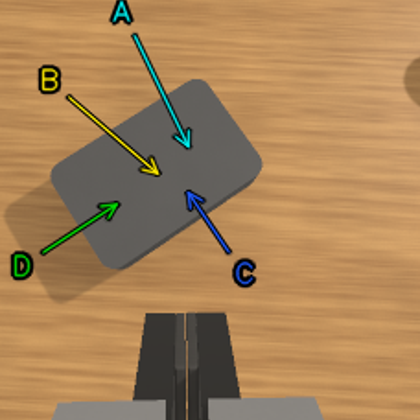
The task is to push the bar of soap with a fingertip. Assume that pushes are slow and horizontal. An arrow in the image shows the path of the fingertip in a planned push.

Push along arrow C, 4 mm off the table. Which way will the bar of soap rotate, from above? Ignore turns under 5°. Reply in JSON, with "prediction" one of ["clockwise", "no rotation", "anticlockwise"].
{"prediction": "anticlockwise"}
